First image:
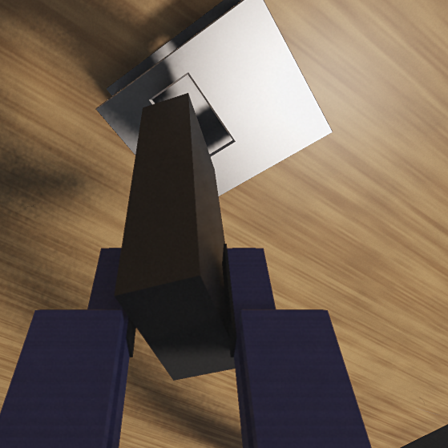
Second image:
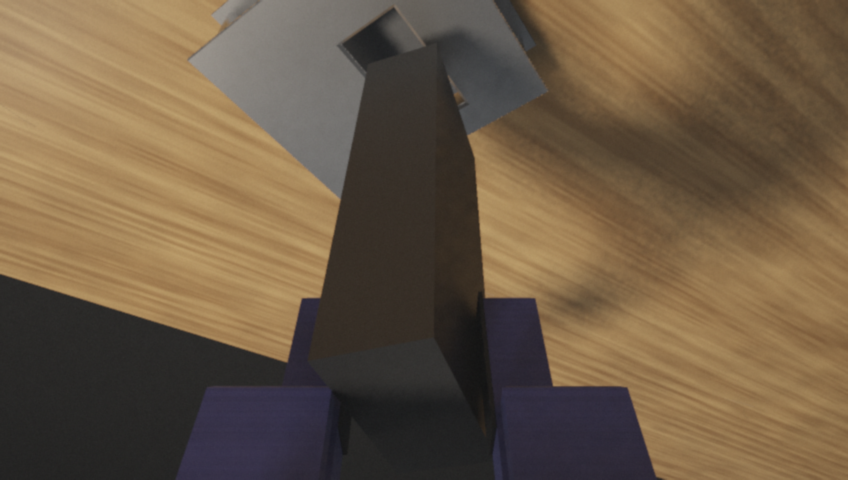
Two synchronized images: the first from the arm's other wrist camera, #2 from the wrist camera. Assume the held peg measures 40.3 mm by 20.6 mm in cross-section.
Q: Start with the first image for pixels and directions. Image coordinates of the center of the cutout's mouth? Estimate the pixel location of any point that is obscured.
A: (193,121)

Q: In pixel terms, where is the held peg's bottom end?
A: (180,140)

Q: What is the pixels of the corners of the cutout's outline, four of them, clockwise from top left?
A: (151,100), (187,74), (233,141), (198,162)

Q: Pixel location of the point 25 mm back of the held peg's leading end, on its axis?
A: (181,170)

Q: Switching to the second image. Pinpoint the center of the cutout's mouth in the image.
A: (405,75)

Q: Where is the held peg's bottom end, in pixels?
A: (424,113)

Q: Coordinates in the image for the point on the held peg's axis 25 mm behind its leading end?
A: (422,161)

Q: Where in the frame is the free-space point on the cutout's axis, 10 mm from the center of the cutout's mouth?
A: (405,92)

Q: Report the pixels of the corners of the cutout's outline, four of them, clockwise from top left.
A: (340,45), (393,8), (465,103), (415,132)

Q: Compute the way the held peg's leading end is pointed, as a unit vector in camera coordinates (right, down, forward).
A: [0.02, -0.68, 0.73]

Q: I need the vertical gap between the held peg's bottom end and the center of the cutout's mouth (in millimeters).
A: 21.8

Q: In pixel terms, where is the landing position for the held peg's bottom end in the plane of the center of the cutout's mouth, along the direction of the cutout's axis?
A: (424,75)

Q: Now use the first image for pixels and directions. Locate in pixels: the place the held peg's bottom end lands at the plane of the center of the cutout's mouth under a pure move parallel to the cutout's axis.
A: (181,121)

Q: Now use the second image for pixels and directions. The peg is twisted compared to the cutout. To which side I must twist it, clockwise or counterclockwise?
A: Counterclockwise

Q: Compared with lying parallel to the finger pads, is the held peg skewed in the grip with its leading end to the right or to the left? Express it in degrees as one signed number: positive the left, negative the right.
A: -1

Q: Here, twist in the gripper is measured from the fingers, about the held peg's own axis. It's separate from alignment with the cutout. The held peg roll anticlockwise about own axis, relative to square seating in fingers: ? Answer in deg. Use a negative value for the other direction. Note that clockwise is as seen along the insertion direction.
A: 18

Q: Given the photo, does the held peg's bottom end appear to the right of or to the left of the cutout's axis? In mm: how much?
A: 6.2 mm right

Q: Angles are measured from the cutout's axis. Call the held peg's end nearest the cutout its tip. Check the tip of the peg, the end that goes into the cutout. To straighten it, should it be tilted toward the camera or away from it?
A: Toward the camera

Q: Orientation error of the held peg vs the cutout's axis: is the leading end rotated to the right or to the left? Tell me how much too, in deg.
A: 1° right

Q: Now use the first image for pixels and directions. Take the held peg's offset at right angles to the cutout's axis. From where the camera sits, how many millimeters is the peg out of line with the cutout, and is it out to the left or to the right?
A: 6.2 mm, to the left

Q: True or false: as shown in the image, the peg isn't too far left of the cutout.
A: False
